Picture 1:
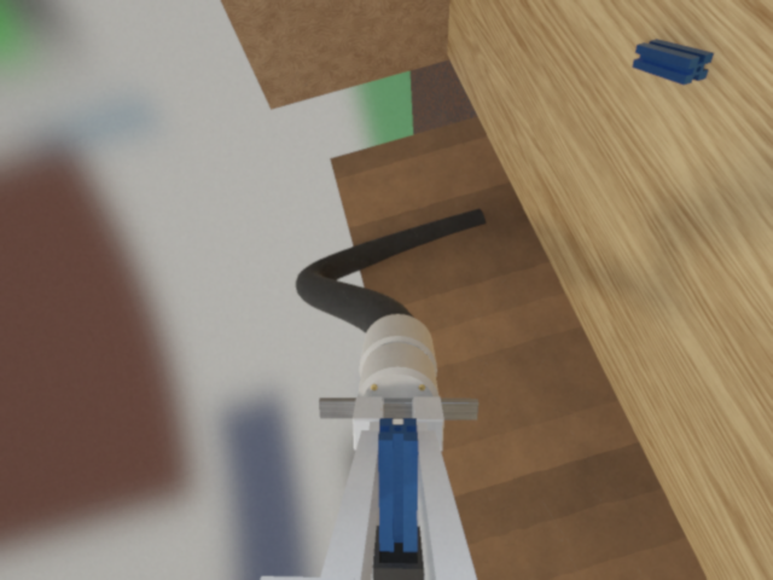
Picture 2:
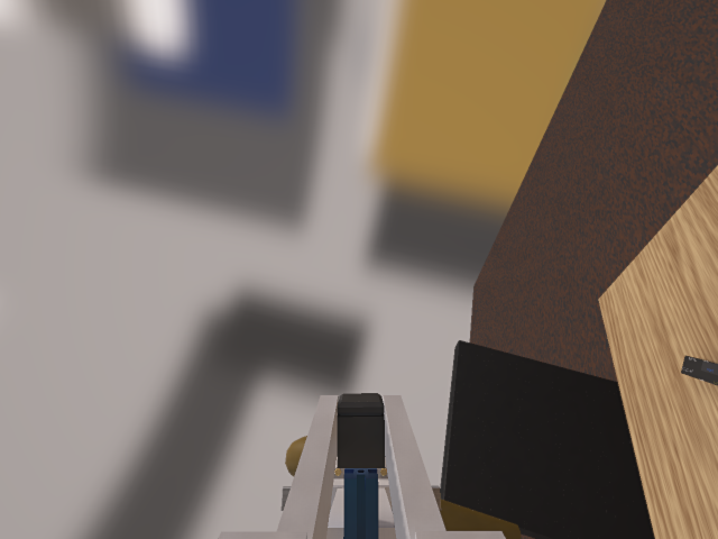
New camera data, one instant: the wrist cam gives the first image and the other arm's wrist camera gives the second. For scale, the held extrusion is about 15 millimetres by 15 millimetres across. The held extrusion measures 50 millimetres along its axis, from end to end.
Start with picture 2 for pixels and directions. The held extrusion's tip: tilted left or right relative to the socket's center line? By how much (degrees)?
0°
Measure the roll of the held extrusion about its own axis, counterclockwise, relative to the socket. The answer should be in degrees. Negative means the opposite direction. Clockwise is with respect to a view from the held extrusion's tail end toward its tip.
0
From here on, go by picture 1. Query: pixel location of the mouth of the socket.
(398, 546)
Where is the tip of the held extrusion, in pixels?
(398, 535)
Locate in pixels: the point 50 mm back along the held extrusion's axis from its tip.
(398, 429)
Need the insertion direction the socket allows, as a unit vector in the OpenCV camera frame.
[0.01, 0.97, 0.24]
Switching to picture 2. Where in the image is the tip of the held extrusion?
(360, 471)
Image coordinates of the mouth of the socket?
(360, 458)
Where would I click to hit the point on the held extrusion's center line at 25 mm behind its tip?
(361, 530)
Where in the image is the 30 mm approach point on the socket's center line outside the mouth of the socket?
(361, 529)
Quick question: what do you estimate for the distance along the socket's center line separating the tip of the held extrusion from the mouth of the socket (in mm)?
6 mm
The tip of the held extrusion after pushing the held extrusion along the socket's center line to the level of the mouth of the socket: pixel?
(360, 458)
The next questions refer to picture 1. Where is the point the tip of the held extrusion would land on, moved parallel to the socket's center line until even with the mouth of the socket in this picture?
(398, 546)
